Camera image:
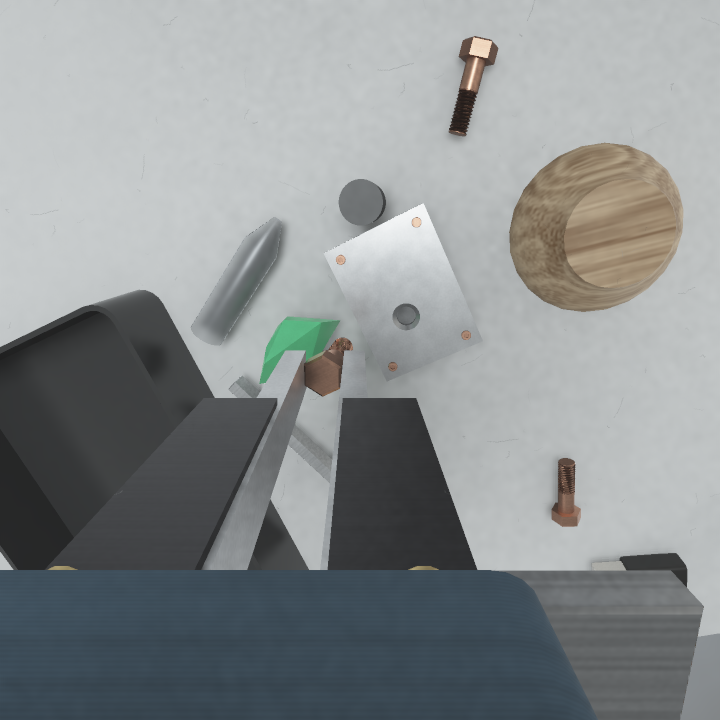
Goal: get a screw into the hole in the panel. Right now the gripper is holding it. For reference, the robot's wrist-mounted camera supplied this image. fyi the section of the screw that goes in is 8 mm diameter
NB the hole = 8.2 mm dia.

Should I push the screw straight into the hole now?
No. Tilt the screw's tail end 4 degrees right, pivoting on its tip. Shift the screw 24 mm right and 6 mm up in the image. Then guide it straight in.
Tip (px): (343, 346)
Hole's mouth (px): (406, 316)
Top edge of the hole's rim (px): (406, 307)
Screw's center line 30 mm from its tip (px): (324, 373)
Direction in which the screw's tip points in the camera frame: [0.18, -0.31, 0.93]
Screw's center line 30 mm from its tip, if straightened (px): (331, 372)
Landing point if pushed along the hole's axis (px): (351, 329)
